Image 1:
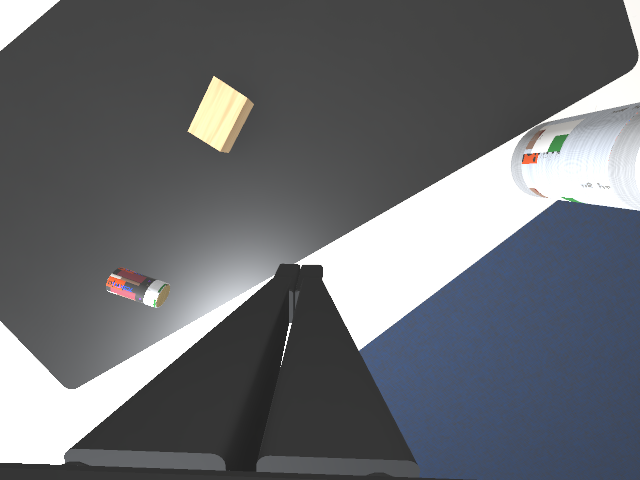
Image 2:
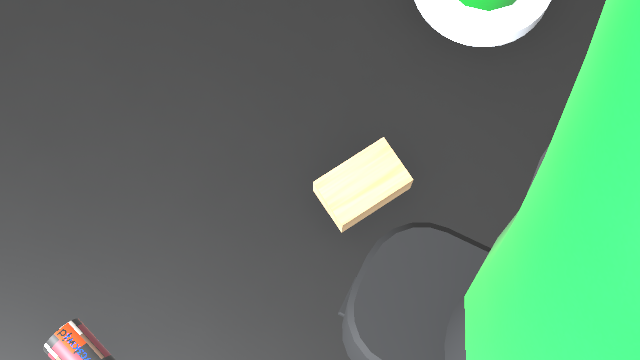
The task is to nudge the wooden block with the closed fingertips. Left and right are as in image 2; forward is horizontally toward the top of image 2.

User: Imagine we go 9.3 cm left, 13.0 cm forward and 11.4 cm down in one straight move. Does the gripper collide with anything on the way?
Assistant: No
